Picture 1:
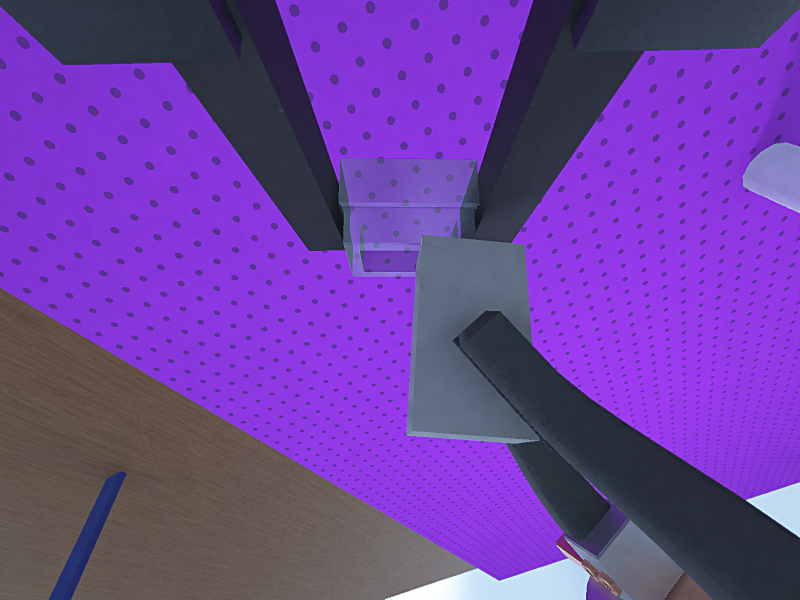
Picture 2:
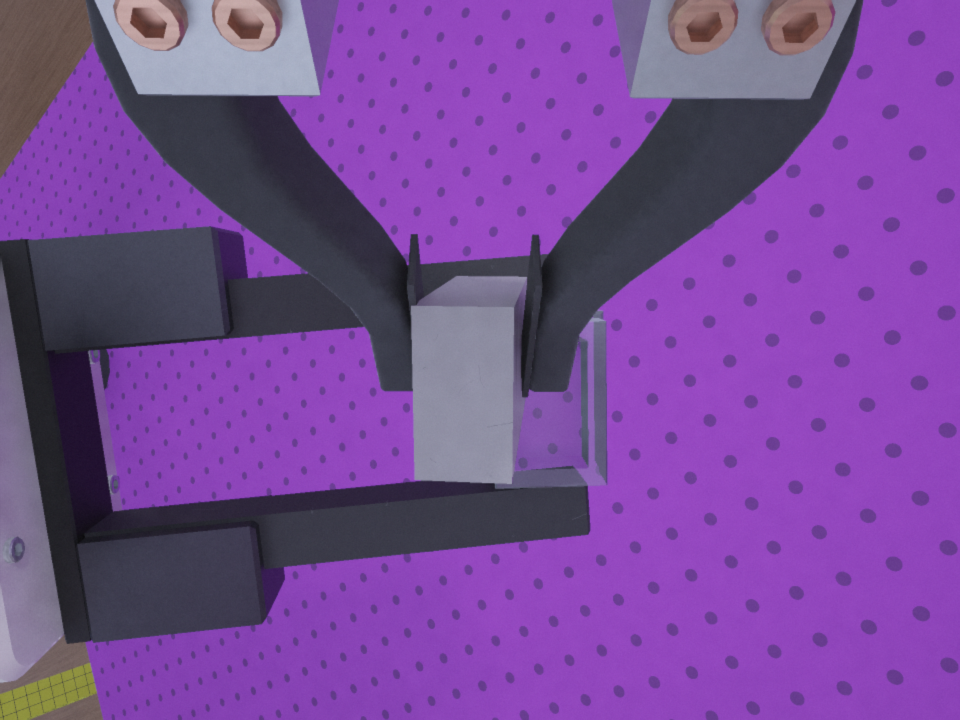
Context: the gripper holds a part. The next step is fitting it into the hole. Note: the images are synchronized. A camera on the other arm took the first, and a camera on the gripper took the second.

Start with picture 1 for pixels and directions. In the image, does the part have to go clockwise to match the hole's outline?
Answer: No.
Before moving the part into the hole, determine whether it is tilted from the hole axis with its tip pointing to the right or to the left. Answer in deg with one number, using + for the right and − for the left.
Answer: 4
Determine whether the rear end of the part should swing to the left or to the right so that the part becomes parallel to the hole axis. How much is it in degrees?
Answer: right, 4 degrees
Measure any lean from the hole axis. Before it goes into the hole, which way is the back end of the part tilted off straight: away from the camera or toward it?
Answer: The back end is tilted 7° toward the camera.
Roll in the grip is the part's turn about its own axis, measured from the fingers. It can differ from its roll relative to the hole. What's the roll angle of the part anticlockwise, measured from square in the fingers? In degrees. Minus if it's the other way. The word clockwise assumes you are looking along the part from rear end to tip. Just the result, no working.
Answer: 0
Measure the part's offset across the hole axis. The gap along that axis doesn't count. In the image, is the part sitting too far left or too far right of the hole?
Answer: Right
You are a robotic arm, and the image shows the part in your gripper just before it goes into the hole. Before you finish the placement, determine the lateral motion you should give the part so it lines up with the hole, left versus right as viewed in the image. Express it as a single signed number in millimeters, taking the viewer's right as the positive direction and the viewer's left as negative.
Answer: -16.6 mm
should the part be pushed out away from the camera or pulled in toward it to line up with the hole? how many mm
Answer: pushed out away from the camera, 10.0 mm
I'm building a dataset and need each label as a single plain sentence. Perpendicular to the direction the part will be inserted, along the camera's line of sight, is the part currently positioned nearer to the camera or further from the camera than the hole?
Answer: It is positioned nearer to the camera.
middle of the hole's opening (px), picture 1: (408, 262)
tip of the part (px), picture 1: (467, 254)
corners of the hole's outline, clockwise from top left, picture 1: (359, 250), (458, 250), (449, 272), (363, 272)
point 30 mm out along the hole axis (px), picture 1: (409, 363)
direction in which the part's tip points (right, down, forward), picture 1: [0.07, -0.92, 0.40]
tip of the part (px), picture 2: (491, 339)
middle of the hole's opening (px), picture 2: (550, 406)
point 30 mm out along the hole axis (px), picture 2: (569, 440)
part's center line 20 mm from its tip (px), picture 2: (481, 358)
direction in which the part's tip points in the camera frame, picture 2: [0.10, -0.21, 0.97]
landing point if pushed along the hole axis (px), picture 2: (491, 337)
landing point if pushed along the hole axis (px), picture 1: (466, 244)
